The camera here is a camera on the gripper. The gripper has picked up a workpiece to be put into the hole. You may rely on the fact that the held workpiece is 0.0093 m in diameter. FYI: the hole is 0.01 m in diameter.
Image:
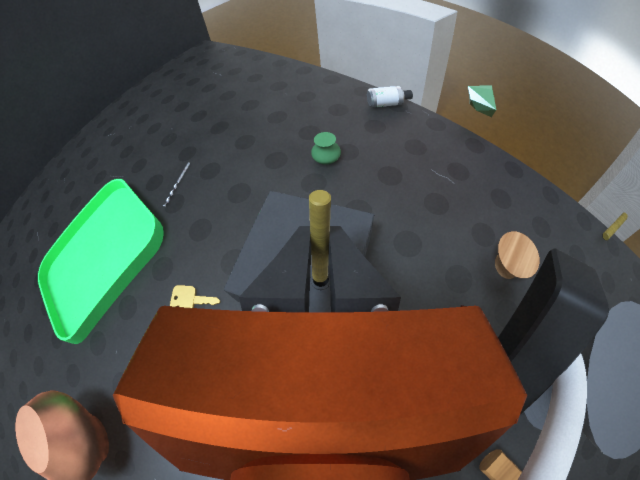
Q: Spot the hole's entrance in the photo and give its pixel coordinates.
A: [320, 279]

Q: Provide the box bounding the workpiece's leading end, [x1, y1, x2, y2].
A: [313, 270, 326, 281]

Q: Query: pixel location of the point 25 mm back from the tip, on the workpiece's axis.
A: [319, 252]

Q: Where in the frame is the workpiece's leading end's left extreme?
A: [313, 277]

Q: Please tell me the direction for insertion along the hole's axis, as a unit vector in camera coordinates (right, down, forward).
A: [0.08, 0.46, 0.88]

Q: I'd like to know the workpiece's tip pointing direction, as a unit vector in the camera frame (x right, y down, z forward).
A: [0.00, 0.60, 0.80]

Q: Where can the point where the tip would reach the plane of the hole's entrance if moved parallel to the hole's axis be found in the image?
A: [320, 279]

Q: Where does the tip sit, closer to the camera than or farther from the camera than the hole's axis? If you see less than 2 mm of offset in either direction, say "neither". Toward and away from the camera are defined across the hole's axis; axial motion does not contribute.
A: neither

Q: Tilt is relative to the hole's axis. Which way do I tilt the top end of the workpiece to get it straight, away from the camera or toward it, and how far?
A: Toward the camera, 8 degrees

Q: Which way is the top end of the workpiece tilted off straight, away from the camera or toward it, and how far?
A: Away from the camera, 8 degrees

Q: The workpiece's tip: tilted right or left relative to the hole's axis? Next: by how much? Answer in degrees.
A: 6 deg left

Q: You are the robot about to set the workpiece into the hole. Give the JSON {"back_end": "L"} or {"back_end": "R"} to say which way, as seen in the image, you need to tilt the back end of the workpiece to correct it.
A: {"back_end": "L"}
